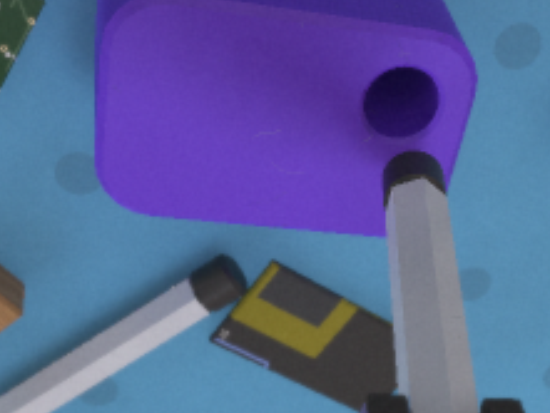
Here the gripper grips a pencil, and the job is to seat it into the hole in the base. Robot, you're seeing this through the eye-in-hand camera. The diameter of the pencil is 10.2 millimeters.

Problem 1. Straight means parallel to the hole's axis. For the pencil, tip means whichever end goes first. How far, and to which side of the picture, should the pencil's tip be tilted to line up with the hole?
7° to the left

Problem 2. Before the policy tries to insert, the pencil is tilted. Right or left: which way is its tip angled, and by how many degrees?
Right, 7 degrees

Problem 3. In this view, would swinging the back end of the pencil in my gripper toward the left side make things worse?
Yes

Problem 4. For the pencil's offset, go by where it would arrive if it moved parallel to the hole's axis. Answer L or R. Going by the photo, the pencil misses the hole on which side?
L

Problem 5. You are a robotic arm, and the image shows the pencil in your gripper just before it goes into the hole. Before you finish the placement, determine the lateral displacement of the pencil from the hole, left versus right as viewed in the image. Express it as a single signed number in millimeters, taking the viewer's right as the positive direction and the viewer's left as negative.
-2.5 mm

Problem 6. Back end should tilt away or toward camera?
away

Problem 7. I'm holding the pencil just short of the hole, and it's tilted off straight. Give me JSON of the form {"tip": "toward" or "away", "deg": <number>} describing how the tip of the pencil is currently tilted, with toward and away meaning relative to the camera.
{"tip": "away", "deg": 5}

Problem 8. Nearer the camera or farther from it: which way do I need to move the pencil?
Nearer the camera.

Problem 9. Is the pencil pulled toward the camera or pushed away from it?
pushed
